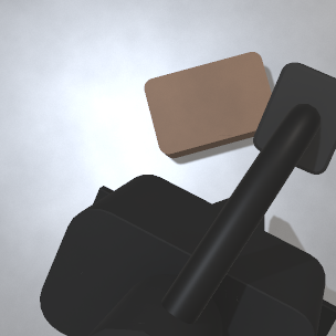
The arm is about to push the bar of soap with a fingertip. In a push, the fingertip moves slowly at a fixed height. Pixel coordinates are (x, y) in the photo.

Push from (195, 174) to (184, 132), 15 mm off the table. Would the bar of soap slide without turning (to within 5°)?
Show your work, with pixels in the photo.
In the photo, it goes mostly up.
The center of mass is at (212, 106).
The push's line passes left of the center of mass.
Pushing up, left of the center of mass, turns it clockwise.
Answer: No.
